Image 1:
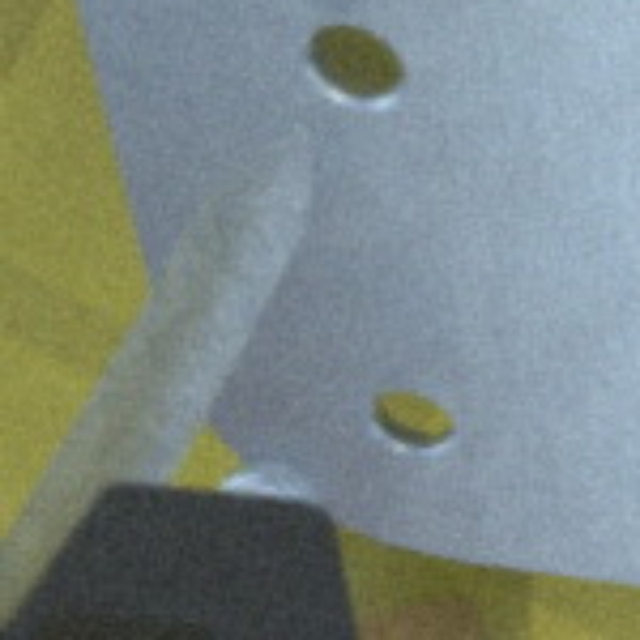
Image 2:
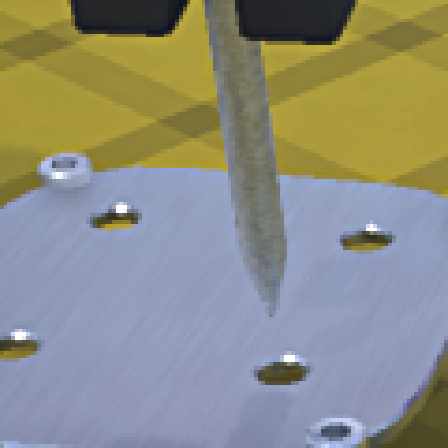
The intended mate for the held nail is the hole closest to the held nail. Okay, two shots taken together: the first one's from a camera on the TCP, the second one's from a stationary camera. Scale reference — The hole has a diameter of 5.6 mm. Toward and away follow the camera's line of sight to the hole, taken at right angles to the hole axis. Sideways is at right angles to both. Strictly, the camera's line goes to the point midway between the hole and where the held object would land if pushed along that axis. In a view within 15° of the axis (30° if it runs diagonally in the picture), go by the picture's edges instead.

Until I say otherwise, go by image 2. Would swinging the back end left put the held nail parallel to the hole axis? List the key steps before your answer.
Tip at [272, 315]
30 mm back along its center line: [238, 63]
If it were straight, that would be at [246, 62]
The difference has a component of 8.7 px left
At about 9.83 px/mm, that's 8.7 / 9.83 = 0.9 mm
Its back end leans asin(0.9 / 30) = 2° that way, so its tip points right
Answer: no
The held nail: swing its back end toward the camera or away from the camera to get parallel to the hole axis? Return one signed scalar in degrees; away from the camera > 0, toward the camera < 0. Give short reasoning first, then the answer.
Tip at [272, 315]
30 mm back along its center line: [238, 63]
If it were straight, that would be at [246, 62]
The difference has a component of 0.7 px toward the camera
At about 4.01 px/mm, that's 0.7 / 4.01 = 0.2 mm
Its back end leans asin(0.2 / 30) = 0° that way
Answer: 0
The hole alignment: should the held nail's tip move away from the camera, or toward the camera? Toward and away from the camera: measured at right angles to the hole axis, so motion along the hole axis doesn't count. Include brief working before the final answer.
Image 2: tip at [272, 315], hole at [282, 370]
Image 1: tip at [307, 126], hole at [353, 66]
Let g be the gap along the axis, d the offset away from image 2's camera, and s the offset to the right in image 2
s ≈ -0.4 mm
In image 2 it looks 6.0 mm out along the axis: 0.87 g + 0.5 d = 6.0
In image 1 it looks -0.5 mm across the axis (right is positive): 0.76 d - 0.65 s = -0.5
Solving: g = 7.5 mm, d = -1.0 mm
Answer: away
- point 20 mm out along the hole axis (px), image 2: [265, 208]
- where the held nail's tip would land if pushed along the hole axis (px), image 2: [278, 375]
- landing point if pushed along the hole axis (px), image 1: [351, 52]
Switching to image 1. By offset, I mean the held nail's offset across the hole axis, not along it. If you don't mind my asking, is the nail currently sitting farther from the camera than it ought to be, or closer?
closer
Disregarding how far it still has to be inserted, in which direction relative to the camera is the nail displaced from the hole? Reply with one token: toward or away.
toward
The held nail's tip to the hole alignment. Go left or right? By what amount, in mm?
right, 0.5 mm
